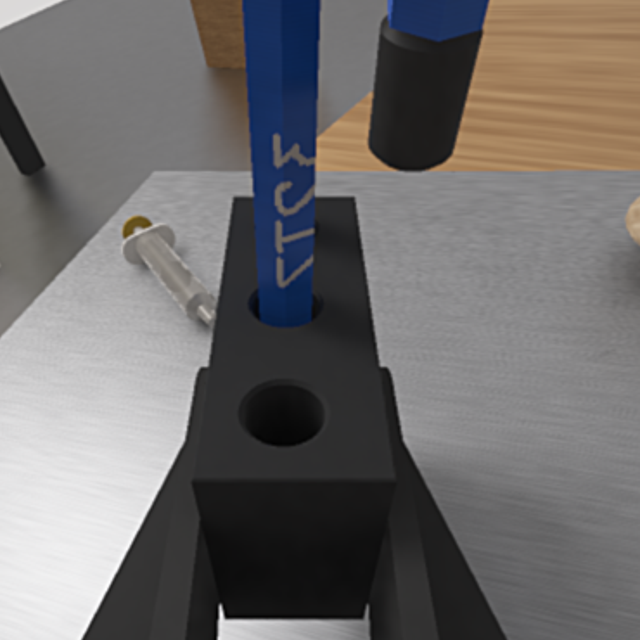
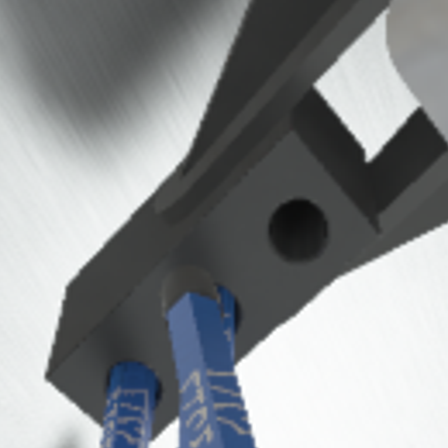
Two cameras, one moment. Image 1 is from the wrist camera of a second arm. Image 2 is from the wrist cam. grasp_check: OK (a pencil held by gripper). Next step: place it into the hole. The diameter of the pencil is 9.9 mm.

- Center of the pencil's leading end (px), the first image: (409, 151)
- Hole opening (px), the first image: (284, 411)
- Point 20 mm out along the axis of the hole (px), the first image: (281, 295)
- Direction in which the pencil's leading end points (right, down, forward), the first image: [0.01, 0.55, 0.84]
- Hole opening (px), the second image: (298, 231)
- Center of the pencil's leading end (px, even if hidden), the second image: (188, 292)
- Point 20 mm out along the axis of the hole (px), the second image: (301, 275)
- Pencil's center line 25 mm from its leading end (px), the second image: (201, 346)
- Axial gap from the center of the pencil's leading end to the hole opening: 30.3 mm
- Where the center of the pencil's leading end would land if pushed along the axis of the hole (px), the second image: (194, 222)
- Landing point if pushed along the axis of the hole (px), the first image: (379, 344)
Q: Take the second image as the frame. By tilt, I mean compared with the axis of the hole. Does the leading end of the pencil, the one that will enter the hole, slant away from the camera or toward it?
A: away
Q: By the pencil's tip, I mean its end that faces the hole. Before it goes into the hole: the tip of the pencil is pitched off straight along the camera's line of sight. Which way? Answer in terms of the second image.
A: Away from the lens
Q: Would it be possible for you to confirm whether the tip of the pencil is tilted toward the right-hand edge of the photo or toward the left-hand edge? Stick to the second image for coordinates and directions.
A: It is tilted toward the left-hand edge.
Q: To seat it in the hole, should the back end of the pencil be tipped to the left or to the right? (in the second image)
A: left
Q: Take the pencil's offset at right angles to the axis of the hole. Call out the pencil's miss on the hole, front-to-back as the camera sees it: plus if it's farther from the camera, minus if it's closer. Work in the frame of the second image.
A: -0.8 mm
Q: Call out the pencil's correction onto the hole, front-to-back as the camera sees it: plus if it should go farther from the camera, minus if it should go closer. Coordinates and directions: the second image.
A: +0.8 mm
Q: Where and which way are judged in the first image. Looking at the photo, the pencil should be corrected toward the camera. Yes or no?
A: Yes
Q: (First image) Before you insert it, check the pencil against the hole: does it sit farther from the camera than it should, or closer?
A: Farther
